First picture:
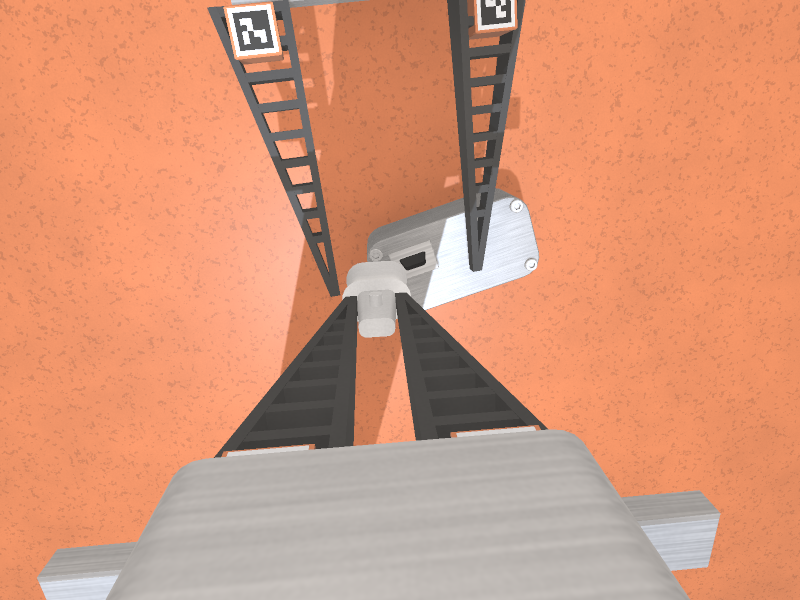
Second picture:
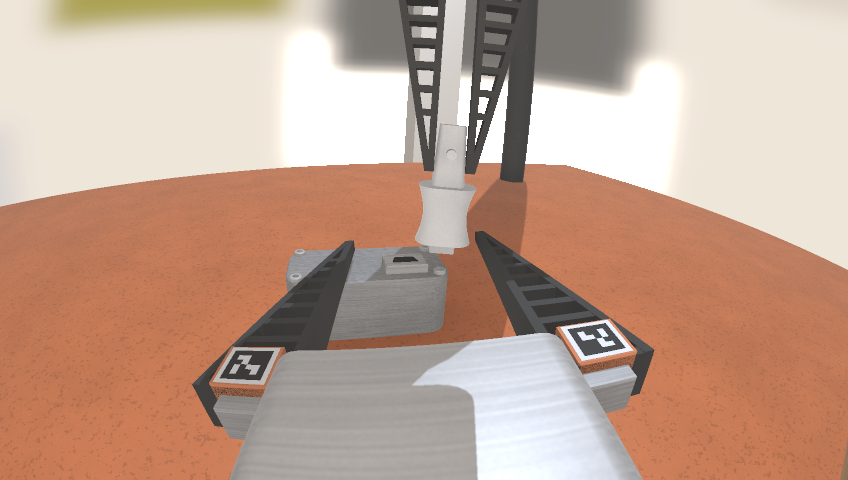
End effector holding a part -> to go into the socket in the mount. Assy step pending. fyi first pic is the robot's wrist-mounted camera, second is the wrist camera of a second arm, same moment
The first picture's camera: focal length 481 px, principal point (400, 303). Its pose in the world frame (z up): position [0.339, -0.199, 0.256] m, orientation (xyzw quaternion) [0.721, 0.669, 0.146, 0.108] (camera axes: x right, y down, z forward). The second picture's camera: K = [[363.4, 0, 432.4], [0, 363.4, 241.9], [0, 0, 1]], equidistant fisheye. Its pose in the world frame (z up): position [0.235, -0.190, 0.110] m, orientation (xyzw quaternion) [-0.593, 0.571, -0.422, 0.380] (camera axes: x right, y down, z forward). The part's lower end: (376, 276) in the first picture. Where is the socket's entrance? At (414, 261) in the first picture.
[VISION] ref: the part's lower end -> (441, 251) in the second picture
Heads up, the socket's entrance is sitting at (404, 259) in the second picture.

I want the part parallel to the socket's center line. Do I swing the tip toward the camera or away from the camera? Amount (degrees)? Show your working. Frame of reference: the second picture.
If it were straight, the part would be seen about 68° from end-on
It's seen about 67° from end-on
Its back end leans 68 - 67 = 1° toward the camera, so its tip points away from the camera
Answer: 1 degree toward
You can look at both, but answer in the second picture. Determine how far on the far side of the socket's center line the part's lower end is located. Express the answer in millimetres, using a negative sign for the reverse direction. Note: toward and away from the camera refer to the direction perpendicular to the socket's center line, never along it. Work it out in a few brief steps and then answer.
The second picture: tip at (441, 251), socket at (404, 259)
The first picture: tip at (376, 276), socket at (414, 261)
Let g be the gap along the axis, d the offset away from the second picture's camera, and s the offset to the right in the second picture
s ≈ 18.1 mm
In the second picture it looks 4.9 mm out along the axis: 0.92 g + 0.4 d - 0.02 s = 4.9
In the first picture it looks 1.0 mm out along the axis: 0.28 g + 0.92 d - 0.26 s = 1.0
Solving: g = 3.5 mm, d = 5.1 mm
Answer: 5.1
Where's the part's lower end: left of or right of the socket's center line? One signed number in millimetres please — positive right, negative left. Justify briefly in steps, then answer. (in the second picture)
Tip at (441, 251), socket at (404, 259)
Gap along the axis ≈ 3.6 mm
Pushed straight in, it lands at (440, 257)
Its miss has a component of 35.8 px right
Scale that way ≈ 1.97 px/mm
Offset = 35.8 / 1.97 = 18.2 mm
Answer: 18.2
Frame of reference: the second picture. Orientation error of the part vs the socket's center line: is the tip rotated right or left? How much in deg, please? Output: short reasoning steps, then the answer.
Tip at (441, 251)
50 mm back along its center line: (450, 153)
If it were straight, that would be at (448, 153)
The difference has a component of 1.8 px right
At about 2.13 px/mm, that's 1.8 / 2.13 = 0.8 mm
Its back end leans asin(0.8 / 50) = 1° that way, so its tip points left
Answer: 1 degree left
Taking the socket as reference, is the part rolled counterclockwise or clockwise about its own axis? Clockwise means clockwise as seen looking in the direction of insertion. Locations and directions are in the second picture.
clockwise
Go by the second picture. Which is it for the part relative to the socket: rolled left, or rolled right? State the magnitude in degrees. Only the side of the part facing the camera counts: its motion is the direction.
16 degrees left
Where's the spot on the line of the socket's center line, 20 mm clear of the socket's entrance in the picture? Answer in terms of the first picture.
(418, 273)
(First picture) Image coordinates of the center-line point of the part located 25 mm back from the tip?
(376, 293)
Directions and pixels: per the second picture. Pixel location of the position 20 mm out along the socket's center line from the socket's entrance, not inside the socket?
(406, 221)
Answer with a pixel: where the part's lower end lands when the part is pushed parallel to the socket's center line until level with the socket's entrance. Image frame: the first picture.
(376, 274)
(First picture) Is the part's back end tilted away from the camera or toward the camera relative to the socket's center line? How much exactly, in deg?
1 degree toward
